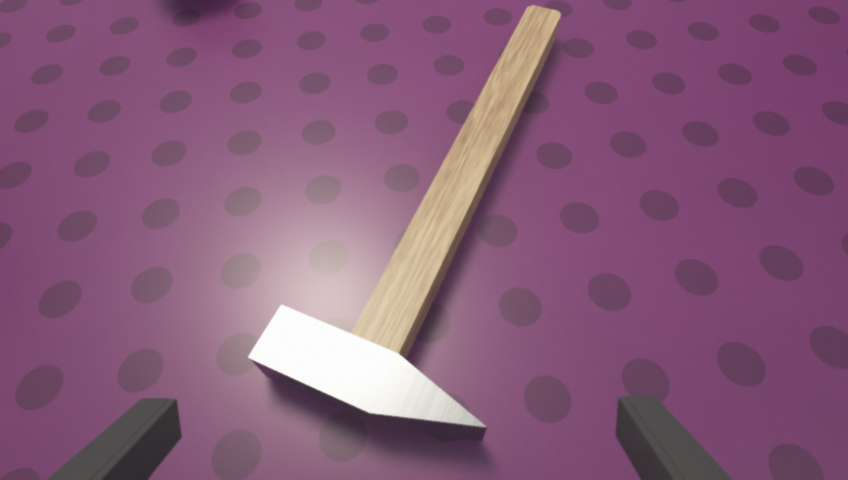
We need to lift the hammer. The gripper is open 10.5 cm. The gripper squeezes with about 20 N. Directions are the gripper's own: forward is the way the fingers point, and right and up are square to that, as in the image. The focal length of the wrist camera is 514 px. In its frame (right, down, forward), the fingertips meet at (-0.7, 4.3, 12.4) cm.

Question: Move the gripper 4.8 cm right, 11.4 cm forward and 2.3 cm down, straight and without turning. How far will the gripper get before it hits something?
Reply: About 6.7 cm

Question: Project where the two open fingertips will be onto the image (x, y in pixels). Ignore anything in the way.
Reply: (405, 325) and (633, 323)

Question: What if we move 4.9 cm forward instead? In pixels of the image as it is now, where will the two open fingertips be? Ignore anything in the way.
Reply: (251, 335) and (564, 333)

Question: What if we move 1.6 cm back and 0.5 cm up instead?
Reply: (140, 438) and (644, 436)

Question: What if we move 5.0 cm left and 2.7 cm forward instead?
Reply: (58, 367) and (411, 364)

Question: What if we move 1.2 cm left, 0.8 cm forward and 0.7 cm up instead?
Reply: (144, 377) and (558, 375)
